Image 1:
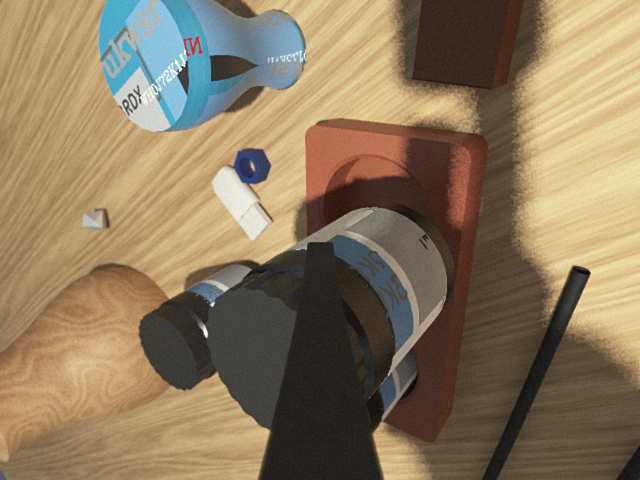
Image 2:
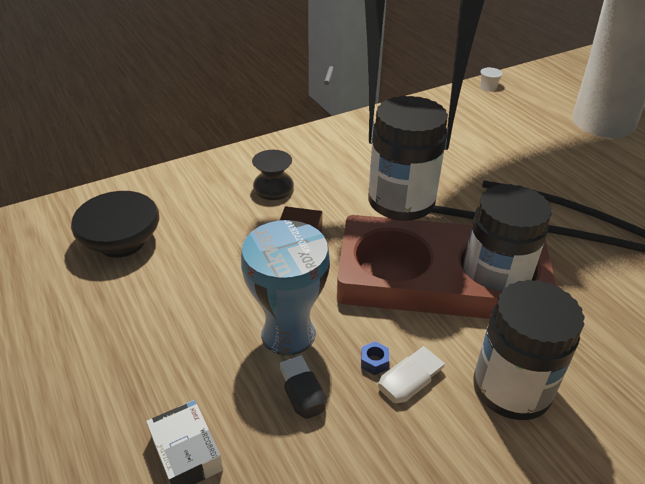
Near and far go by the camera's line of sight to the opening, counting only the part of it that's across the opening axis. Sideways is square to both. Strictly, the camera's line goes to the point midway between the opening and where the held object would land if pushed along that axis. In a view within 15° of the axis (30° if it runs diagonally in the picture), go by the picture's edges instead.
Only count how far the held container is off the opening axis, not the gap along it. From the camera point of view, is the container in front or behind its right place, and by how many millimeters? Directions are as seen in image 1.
In front, 17.2 mm

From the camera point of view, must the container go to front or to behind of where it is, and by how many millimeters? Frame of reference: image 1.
To behind, 17.2 mm

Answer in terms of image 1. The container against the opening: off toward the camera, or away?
toward the camera

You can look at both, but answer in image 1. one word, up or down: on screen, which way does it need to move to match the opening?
up
